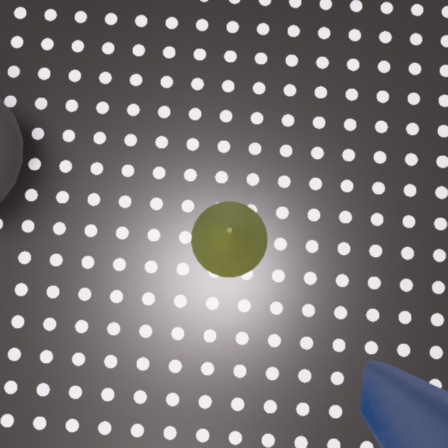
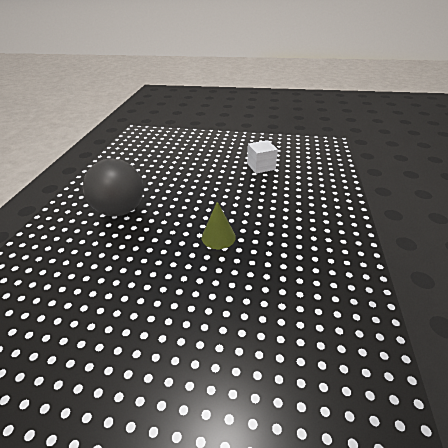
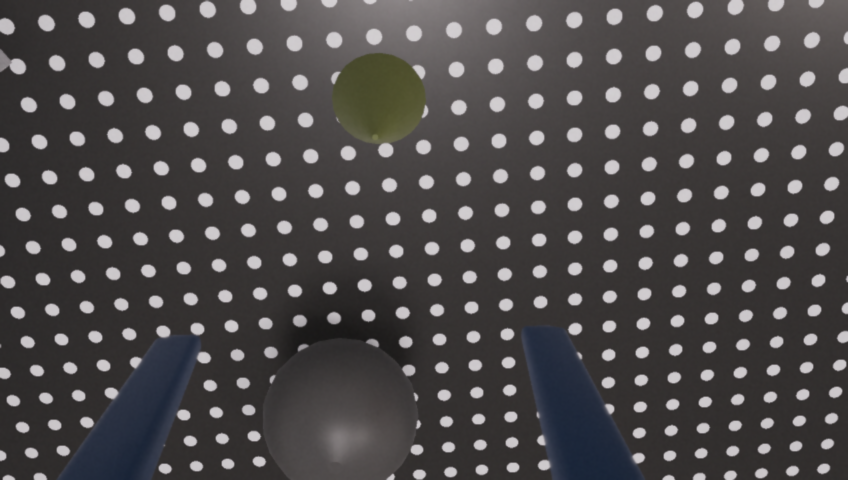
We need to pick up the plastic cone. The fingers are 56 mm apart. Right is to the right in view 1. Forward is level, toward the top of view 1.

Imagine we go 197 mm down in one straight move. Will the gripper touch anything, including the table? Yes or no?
No
